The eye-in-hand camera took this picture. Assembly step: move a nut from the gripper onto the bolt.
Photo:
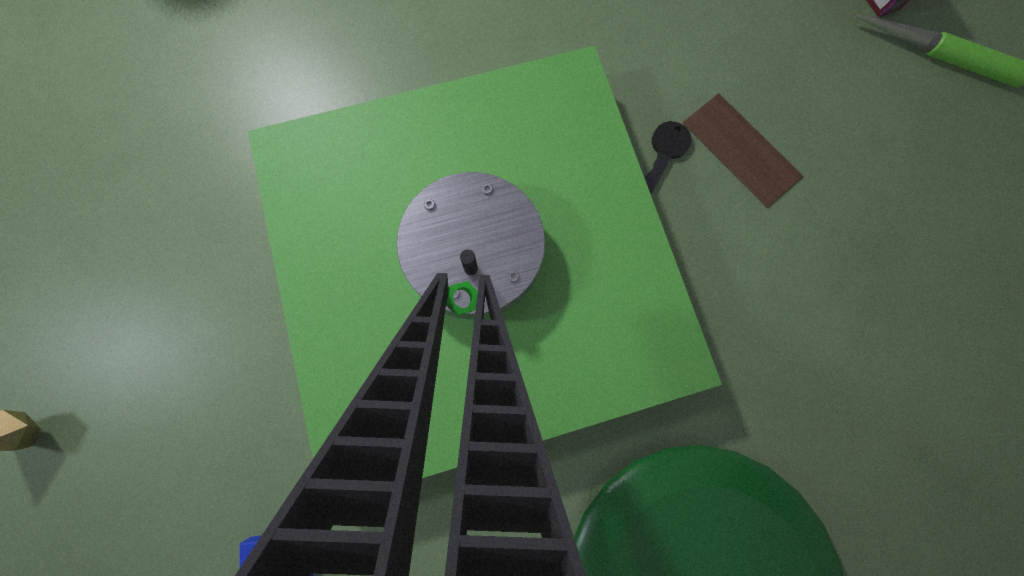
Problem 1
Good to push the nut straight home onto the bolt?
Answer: Not yet. Swing the nut's top 17° left, pivoting on its bottom. Move the nut 2.06 cm up in the image. Then guide it straight on.
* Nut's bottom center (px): (460, 299)
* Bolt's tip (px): (467, 256)
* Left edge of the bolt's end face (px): (459, 256)
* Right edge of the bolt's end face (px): (475, 256)
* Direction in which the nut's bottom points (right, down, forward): [-0.31, 0.17, 0.94]
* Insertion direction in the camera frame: [-0.02, 0.20, 0.98]
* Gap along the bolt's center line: 2.18 cm
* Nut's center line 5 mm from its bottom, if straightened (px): (458, 296)
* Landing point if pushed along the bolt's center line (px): (465, 310)
